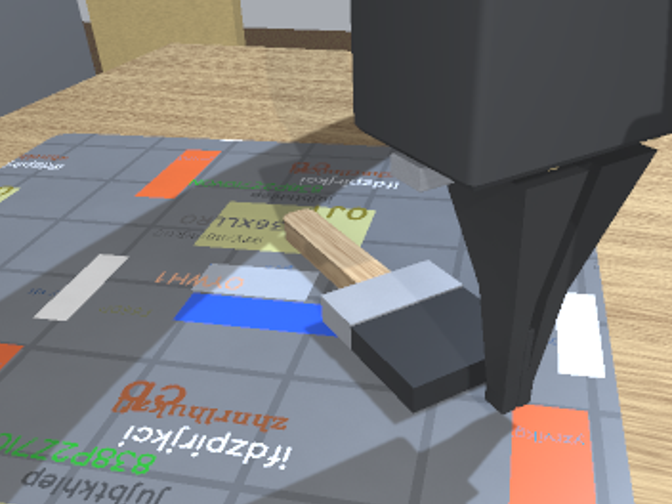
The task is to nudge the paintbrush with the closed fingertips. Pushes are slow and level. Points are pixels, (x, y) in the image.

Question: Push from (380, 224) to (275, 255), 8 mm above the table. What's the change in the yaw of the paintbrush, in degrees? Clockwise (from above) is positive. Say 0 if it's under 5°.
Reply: -26
